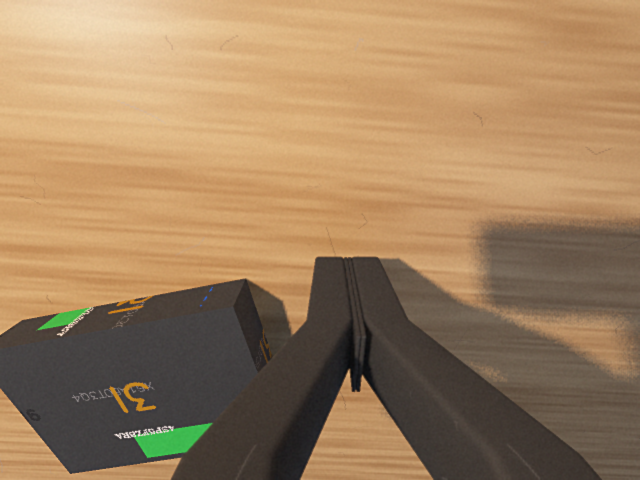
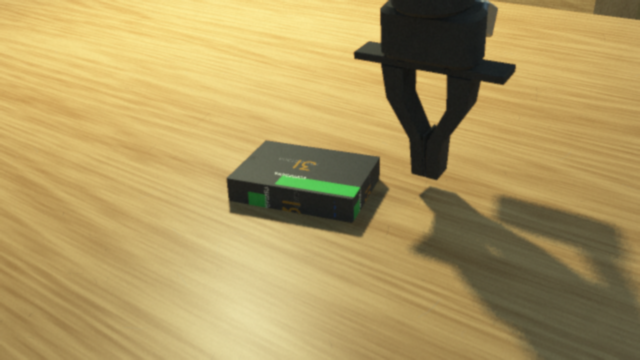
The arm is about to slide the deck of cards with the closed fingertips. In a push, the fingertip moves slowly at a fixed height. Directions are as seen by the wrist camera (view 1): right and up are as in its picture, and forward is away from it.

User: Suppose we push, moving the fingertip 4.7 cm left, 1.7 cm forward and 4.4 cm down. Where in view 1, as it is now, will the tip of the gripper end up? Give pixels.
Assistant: (225, 385)

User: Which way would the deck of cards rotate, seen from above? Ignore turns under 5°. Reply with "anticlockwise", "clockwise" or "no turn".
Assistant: clockwise

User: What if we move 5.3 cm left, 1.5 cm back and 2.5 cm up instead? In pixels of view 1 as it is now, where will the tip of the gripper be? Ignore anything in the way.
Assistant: (168, 200)

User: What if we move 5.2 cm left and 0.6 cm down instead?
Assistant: (195, 296)
